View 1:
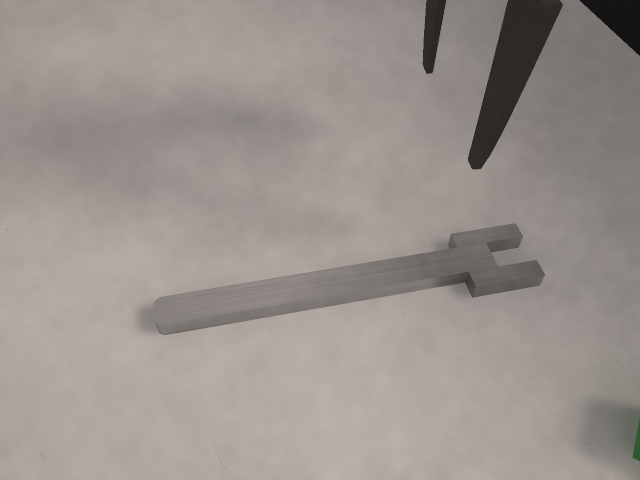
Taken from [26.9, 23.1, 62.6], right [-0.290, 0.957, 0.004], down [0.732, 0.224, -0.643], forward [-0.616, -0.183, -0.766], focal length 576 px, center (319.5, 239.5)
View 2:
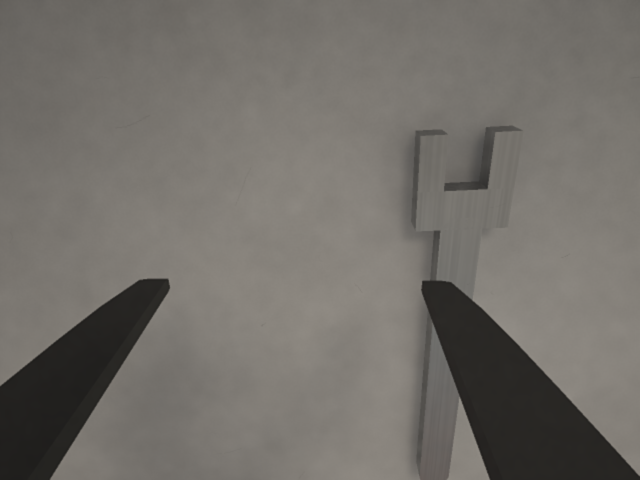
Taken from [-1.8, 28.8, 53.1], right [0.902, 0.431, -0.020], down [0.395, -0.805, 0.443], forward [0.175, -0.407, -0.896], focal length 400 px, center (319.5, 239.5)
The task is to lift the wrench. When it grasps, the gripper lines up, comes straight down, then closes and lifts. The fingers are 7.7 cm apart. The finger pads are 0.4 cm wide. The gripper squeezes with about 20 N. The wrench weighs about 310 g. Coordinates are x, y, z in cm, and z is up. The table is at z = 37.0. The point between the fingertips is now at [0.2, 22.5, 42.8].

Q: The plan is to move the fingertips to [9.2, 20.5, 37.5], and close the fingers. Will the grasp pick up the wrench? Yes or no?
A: Yes
